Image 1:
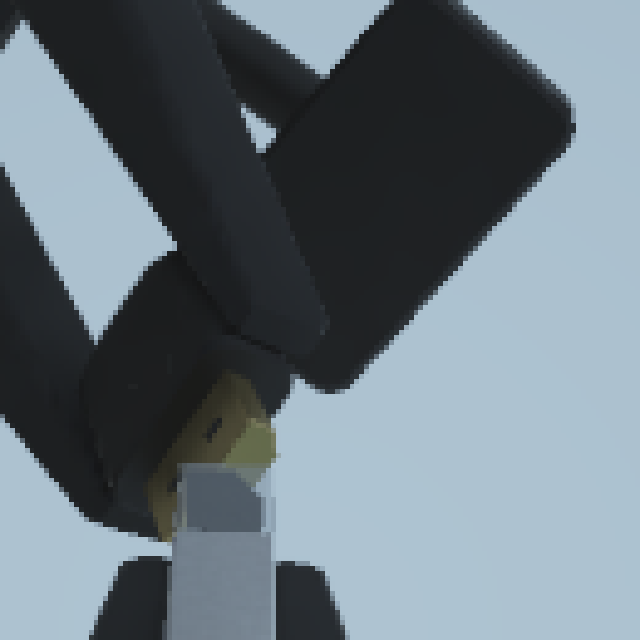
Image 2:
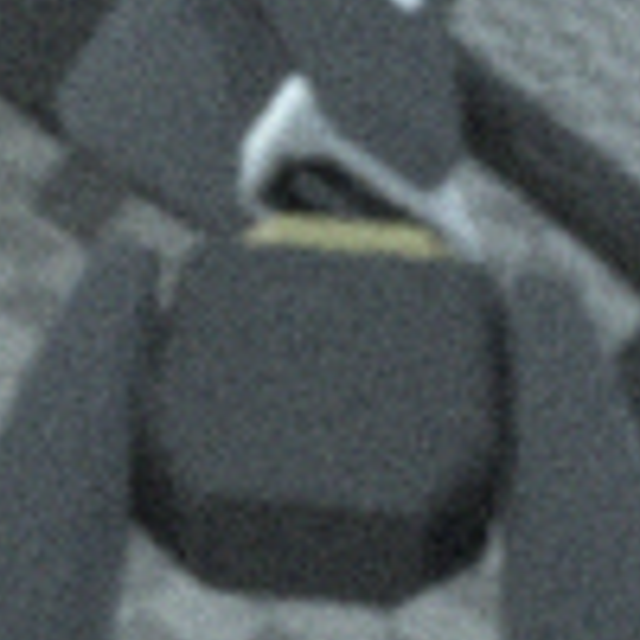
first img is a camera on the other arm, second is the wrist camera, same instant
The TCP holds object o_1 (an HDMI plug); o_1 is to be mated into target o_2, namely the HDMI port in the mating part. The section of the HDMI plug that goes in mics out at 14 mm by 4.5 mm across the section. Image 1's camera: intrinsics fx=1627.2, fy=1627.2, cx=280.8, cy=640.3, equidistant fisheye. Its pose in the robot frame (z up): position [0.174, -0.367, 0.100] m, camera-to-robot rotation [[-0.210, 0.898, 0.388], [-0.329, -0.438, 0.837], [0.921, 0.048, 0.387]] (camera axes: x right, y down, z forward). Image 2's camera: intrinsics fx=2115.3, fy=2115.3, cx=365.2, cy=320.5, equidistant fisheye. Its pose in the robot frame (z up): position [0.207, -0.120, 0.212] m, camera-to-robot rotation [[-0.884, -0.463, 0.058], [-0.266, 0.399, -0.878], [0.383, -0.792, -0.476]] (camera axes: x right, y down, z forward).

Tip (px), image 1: (226, 491)
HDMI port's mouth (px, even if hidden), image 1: (223, 555)
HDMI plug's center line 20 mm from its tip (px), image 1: (177, 378)
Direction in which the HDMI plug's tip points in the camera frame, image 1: [0.27, 0.62, -0.74]
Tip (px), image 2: (349, 252)
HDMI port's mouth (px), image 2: (362, 226)
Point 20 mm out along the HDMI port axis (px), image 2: (372, 291)
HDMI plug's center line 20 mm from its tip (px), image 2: (324, 412)
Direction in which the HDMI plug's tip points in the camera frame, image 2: [0.06, -0.48, 0.87]
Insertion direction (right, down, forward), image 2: [-0.03, -0.24, 0.97]
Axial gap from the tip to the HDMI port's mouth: 13 mm
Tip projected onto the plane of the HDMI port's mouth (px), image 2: (345, 213)
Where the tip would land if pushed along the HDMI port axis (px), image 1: (223, 572)
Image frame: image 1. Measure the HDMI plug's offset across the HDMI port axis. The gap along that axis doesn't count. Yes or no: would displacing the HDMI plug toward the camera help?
Yes
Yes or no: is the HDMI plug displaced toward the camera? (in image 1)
No
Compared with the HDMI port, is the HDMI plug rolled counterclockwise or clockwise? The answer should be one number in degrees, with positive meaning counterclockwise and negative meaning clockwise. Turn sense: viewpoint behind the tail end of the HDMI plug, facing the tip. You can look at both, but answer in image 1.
+32
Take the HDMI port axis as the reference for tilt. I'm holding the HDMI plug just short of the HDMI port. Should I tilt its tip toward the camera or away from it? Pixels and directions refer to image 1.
Toward the camera.
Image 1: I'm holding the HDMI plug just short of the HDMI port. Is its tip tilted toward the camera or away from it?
Away from the camera.
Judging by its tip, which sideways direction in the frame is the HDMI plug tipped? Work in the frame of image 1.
Right
